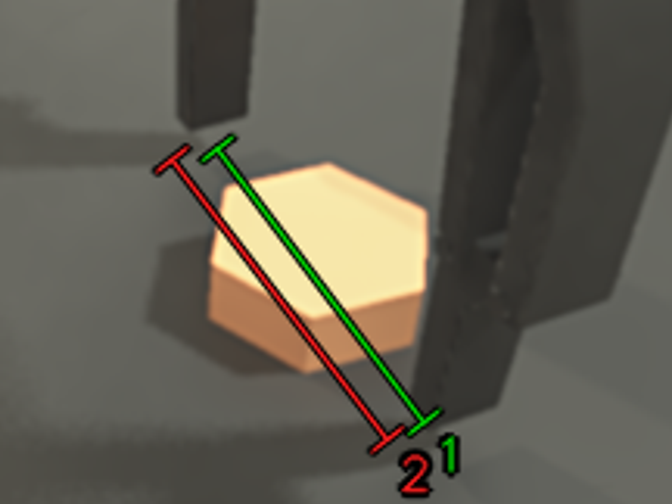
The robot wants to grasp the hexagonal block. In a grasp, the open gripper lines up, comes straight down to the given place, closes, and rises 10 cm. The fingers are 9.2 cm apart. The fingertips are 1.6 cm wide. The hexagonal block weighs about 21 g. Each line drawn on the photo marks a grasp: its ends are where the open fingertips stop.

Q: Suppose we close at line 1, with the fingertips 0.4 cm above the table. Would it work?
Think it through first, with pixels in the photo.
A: Open fingertips: (217, 149) and (423, 422)
Way in: clear.
The fingers overlap it by 1.2 cm from their tips.
Width at the pads: 4.2 cm
Once gripped, the pads press on it head-on.
Weight: about 21 g
Center of mass: (317, 264), 0.0 cm horizontally from the middle of where it's gripped
The pads can hold that.
Answer: Yes
